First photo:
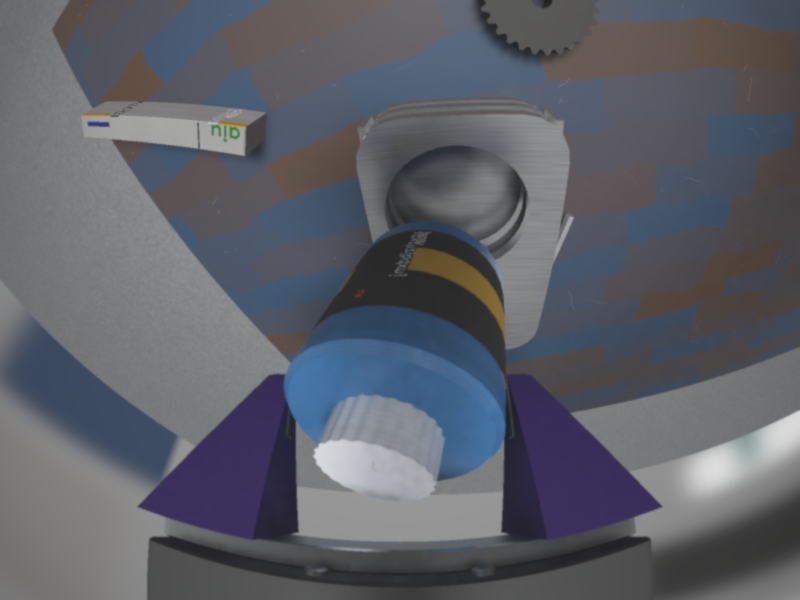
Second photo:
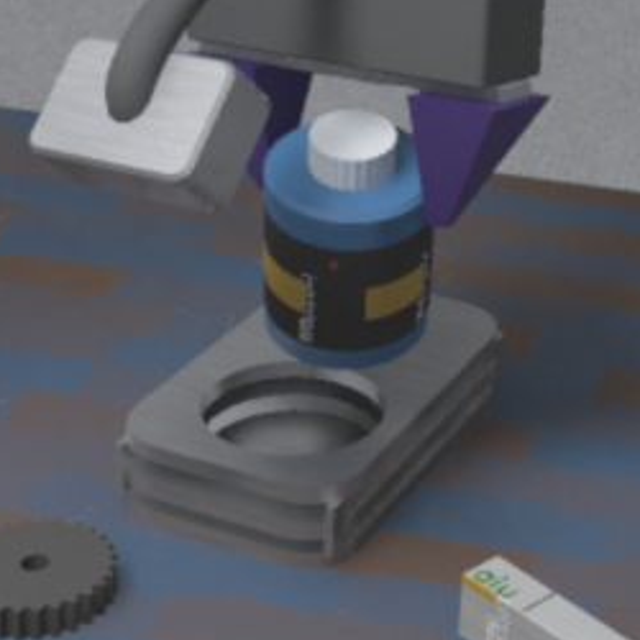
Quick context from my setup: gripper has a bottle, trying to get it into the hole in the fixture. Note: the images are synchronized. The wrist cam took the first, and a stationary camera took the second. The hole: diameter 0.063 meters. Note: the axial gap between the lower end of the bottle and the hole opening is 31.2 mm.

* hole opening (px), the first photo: x=457, y=214
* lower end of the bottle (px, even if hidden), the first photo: x=430, y=287
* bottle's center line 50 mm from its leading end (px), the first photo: x=401, y=383
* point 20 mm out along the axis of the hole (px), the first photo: x=459, y=241
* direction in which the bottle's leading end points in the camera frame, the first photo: [0.22, -0.55, 0.81]
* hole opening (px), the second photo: x=294, y=406
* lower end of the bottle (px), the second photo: x=346, y=317
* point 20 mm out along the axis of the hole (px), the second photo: x=295, y=355
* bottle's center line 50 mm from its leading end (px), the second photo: x=350, y=204
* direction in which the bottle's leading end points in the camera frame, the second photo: [-0.12, 0.82, 0.56]
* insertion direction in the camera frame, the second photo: [-0.10, 0.93, 0.35]
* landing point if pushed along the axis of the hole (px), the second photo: x=343, y=397
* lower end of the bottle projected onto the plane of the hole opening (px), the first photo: x=432, y=240
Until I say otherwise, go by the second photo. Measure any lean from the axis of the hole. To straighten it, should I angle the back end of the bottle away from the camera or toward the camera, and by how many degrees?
Away from the camera, 14 degrees
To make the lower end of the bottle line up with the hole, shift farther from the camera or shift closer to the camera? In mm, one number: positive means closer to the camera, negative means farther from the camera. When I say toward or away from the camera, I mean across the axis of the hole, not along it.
+6.4
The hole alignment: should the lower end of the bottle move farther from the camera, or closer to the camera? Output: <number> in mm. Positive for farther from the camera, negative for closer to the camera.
-6.4
